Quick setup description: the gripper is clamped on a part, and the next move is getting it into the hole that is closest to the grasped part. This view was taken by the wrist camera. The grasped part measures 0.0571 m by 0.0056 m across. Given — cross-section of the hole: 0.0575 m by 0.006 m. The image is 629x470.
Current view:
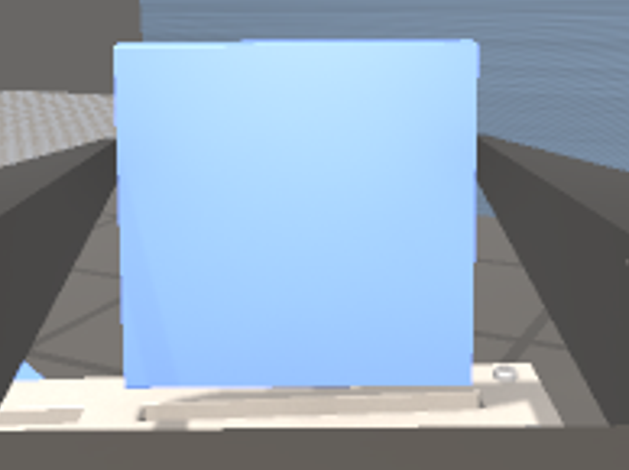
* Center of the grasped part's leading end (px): (298, 380)
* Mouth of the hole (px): (311, 405)
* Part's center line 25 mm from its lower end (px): (297, 235)
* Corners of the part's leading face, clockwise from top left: (129, 374), (466, 371), (471, 386), (124, 388)
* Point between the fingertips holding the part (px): (296, 153)
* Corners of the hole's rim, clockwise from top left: (144, 403), (478, 392), (485, 407), (139, 420)
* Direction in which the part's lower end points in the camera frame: [0.01, 0.99, 0.14]
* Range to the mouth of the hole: 18.3 cm
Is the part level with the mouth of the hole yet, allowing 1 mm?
No
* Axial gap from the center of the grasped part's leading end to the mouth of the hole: 5 mm
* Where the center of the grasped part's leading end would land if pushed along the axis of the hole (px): (299, 409)
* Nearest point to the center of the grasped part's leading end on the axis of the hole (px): (310, 376)
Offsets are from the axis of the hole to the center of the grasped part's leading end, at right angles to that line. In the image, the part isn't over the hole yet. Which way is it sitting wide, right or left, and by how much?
Left, 2 mm
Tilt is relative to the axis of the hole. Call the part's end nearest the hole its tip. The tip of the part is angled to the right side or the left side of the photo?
It is angled to the left side.
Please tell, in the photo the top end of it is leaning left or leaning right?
right
